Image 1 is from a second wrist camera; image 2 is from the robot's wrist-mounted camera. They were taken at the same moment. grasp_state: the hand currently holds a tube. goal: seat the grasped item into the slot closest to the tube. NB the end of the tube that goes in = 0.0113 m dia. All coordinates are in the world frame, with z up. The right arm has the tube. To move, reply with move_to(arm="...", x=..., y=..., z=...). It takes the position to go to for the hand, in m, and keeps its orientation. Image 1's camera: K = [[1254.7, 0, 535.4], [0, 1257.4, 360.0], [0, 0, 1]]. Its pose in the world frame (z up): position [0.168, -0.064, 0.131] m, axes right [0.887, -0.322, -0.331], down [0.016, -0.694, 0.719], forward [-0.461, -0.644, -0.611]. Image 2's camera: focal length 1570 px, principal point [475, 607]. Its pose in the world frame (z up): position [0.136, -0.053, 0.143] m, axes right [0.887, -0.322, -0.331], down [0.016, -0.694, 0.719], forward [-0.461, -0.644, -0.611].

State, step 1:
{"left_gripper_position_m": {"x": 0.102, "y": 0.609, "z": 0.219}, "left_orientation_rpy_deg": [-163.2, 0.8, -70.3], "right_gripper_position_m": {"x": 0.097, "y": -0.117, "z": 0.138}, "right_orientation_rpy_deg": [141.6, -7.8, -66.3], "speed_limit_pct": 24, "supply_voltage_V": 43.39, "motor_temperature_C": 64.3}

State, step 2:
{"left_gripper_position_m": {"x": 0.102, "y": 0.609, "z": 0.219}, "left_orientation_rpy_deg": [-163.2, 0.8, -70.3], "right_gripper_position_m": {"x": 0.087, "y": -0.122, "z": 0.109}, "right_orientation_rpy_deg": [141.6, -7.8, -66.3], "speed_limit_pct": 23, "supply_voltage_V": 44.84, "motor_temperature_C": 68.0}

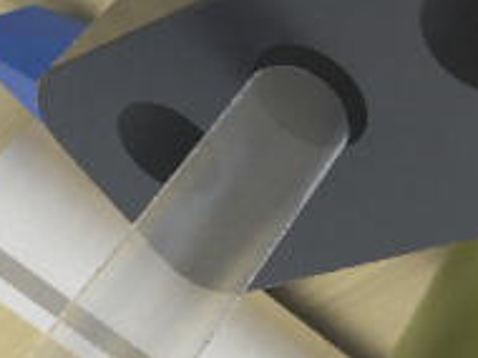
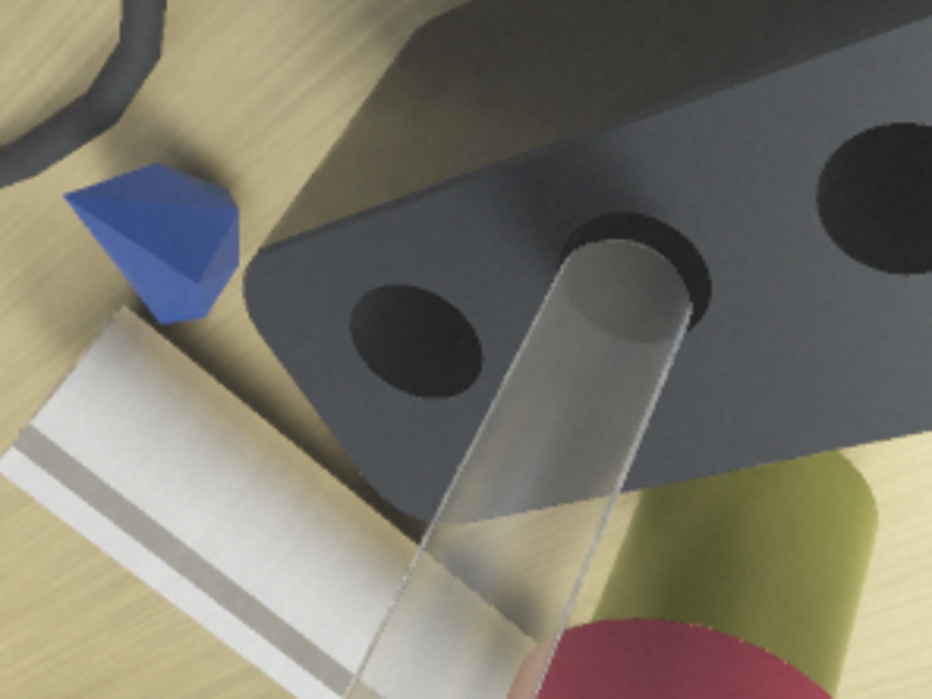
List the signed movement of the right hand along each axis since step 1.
{"x": -0.010, "y": -0.005, "z": -0.029}
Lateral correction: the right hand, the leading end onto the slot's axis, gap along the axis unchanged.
move_to(arm="right", x=0.087, y=-0.122, z=0.109)
